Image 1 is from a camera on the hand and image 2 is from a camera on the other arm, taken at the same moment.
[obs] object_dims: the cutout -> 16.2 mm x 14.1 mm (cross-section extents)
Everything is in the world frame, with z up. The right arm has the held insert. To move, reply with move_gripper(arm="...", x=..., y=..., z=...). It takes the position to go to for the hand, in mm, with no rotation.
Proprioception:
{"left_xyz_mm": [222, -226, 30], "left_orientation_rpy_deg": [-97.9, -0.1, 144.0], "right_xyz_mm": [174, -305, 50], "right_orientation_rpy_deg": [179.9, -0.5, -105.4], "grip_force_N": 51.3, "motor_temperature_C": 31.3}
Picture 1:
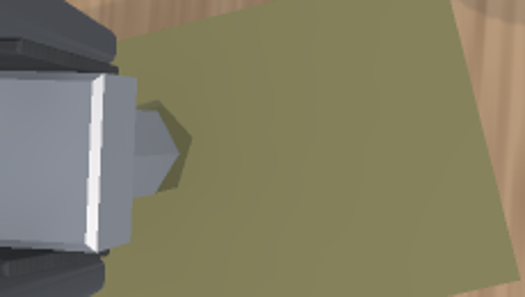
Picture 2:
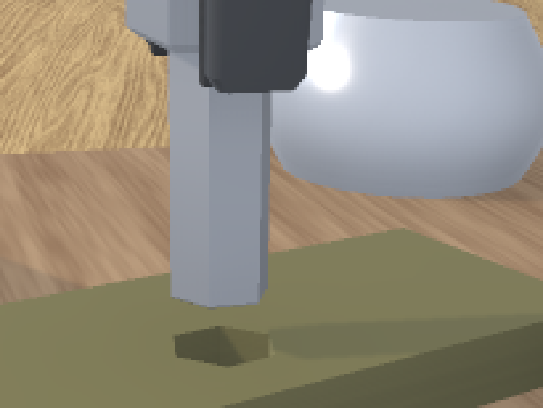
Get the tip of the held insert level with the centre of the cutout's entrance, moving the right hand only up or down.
move_gripper(arm="right", x=174, y=-305, z=42)
